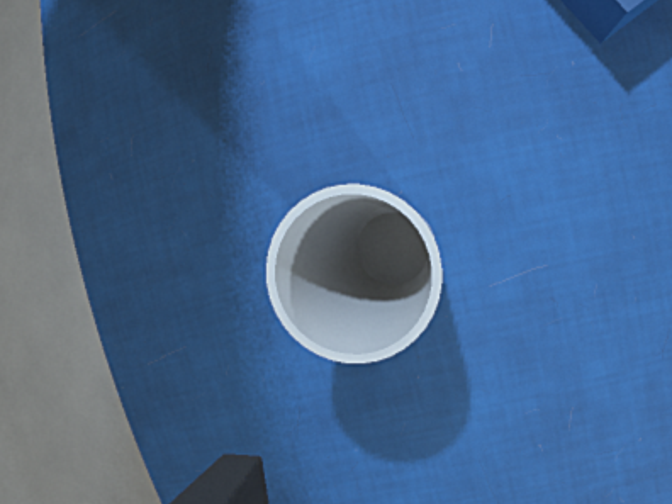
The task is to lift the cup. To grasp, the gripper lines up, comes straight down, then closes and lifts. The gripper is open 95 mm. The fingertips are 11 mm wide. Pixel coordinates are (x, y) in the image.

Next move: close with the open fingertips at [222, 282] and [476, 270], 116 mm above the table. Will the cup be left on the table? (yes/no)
yes
